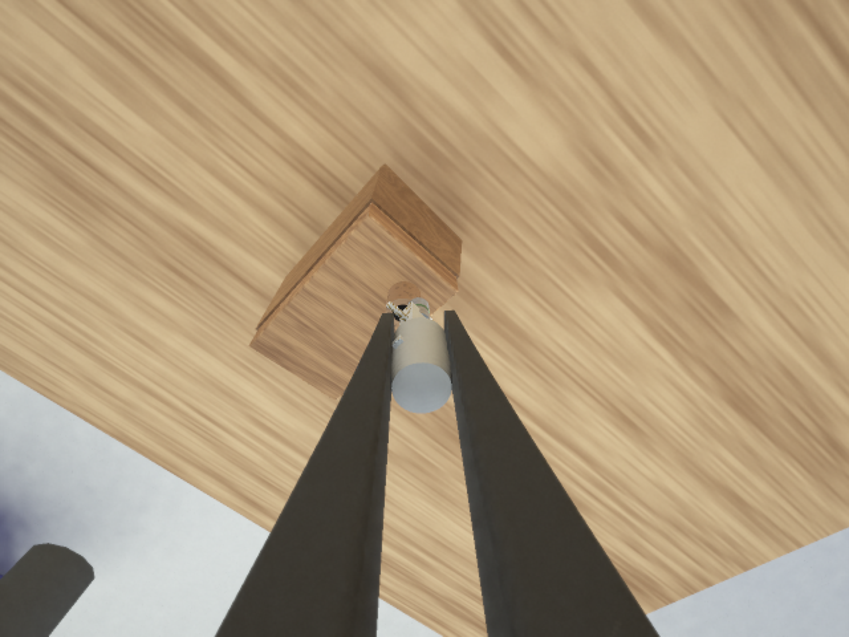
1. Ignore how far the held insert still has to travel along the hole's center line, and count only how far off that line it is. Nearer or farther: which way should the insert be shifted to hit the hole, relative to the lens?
Farther

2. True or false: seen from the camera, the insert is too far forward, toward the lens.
True

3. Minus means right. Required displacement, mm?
5 mm

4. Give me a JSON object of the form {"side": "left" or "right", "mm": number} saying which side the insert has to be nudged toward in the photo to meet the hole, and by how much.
{"side": "left", "mm": 5}

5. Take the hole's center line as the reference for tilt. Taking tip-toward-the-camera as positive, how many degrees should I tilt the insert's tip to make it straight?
8 degrees
